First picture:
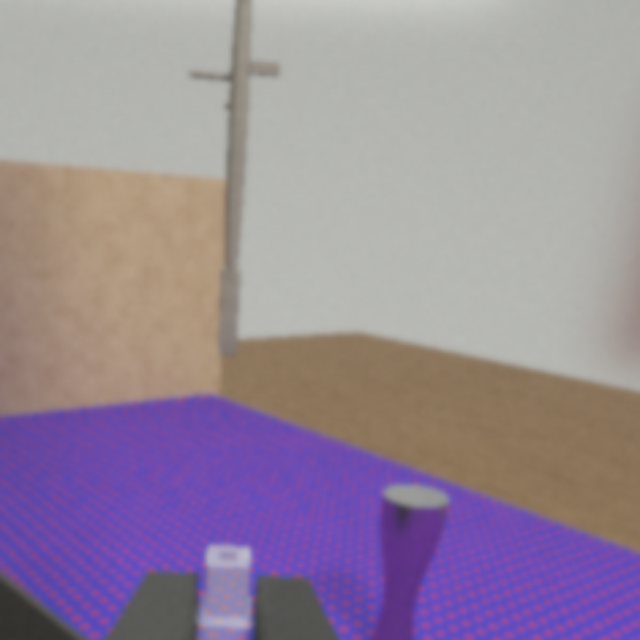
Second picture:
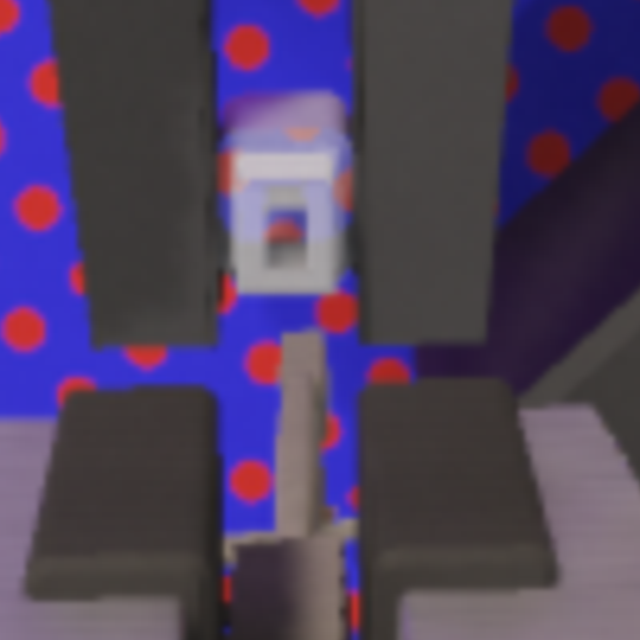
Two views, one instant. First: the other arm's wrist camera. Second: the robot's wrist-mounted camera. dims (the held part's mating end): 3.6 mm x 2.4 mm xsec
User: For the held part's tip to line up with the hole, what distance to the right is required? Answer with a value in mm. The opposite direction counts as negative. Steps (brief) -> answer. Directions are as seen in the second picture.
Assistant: Tip at (306, 357), hole at (285, 239)
Gap along the axis ≈ 29.9 mm
Pushed straight in, it lands at (304, 238)
Its miss has a component of 19.3 px to the right
Scale that way ≈ 15.06 px/mm
Offset = 19.3 / 15.06 = 1.3 mm
Answer: -1.3
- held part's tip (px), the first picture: (227, 354)
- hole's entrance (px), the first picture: (228, 554)
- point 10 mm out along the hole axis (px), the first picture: (230, 492)
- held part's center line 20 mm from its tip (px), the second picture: (303, 459)
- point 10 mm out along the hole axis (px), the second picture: (285, 275)
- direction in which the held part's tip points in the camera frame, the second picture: [0.00, -0.36, 0.93]
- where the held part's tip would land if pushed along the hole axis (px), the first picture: (220, 554)

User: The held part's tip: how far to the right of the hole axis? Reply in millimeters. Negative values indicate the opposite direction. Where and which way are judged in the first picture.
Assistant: -1.3
